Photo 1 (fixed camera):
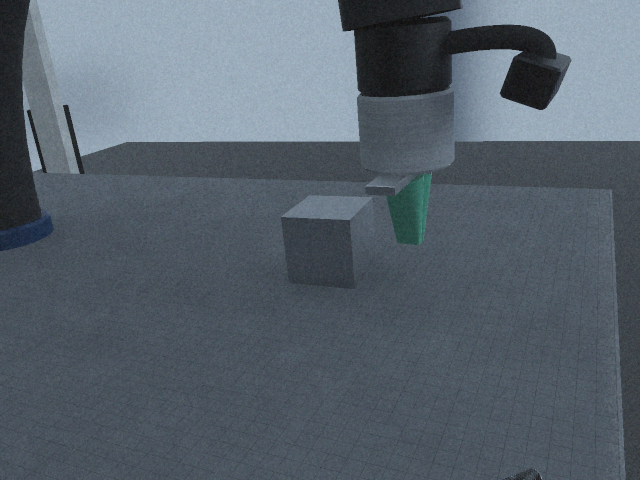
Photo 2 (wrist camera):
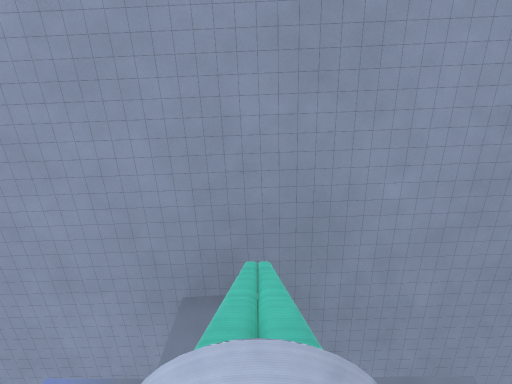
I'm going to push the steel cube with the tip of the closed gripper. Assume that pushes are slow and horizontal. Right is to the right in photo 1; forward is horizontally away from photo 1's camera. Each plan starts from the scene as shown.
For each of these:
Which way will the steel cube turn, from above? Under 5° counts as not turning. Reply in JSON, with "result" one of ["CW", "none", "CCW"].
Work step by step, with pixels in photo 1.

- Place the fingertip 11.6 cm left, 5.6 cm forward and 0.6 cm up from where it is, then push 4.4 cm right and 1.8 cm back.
Center of mass: [331, 239]
Path: [256, 222] to [310, 224]
Looking along the push, its line passes 1.6 cm right of the center of mass.
Pushing on the right turns it counterclockwise.
Answer: {"result": "CCW"}

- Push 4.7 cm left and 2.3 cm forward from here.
Center of mass: [331, 239]
Path: [410, 241] to [343, 236]
Looking along the push, its line passes 1.9 cm left of the center of mass.
Pushing on the left turns it clockwise.
Answer: {"result": "CW"}

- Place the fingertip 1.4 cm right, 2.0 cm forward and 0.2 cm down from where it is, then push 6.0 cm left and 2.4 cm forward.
Center of mass: [331, 239]
Path: [425, 232] to [344, 228]
The line of the push goes through the center of mass.
That leaves almost no lever to turn it.
Answer: {"result": "none"}

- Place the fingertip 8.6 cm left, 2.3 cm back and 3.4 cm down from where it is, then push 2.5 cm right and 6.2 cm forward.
Center of mass: [331, 239]
Path: [294, 308] to [329, 269]
The line of the push goes through the center of mass.
That leaves almost no lever to turn it.
Answer: {"result": "none"}

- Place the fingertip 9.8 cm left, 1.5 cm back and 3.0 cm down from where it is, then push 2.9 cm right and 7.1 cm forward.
Center of mass: [331, 239]
Path: [277, 299] to [318, 258]
Looking along the push, its line passes 1.4 cm left of the center of mass.
Pushing on the left turns it clockwise.
Answer: {"result": "CW"}

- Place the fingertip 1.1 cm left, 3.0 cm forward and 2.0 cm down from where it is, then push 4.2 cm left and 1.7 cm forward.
Center of mass: [331, 239]
Path: [391, 253] to [336, 249]
The line of the push goes through the center of mass.
That leaves almost no lever to turn it.
Answer: {"result": "none"}

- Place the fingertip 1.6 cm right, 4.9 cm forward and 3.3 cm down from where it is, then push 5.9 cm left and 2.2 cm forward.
Center of mass: [331, 239]
Path: [423, 256] to [349, 252]
Looking along the push, its line passes 2.5 cm right of the center of mass.
Pushing on the right turns it counterclockwise.
Answer: {"result": "CCW"}
